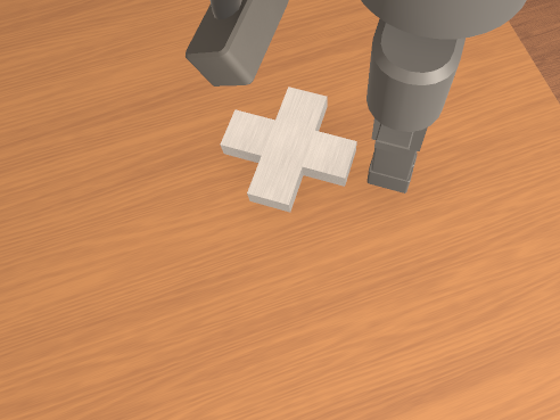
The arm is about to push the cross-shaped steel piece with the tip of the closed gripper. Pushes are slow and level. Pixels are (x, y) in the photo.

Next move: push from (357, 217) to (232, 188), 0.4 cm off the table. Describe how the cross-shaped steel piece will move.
It slides, and turns clockwise by about 50° (seen from above).
